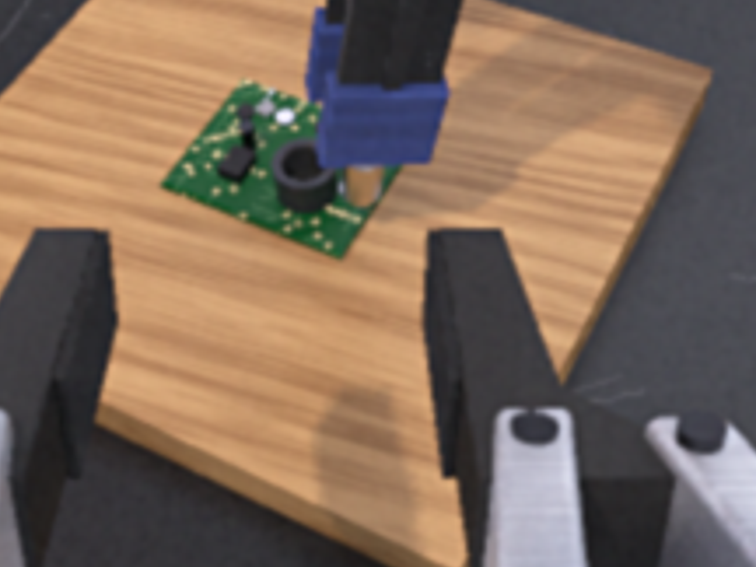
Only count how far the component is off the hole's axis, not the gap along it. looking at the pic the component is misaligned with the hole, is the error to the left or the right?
to the right

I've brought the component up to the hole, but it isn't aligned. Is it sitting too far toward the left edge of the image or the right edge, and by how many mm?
The right edge, 11 mm

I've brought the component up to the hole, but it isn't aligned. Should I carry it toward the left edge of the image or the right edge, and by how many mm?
The left edge, 11 mm

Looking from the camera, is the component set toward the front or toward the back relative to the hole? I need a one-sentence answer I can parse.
It is set toward the front.

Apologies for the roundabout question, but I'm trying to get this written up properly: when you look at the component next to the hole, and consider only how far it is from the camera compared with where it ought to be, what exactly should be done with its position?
Move it farther from the camera

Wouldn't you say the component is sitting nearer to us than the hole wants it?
Yes
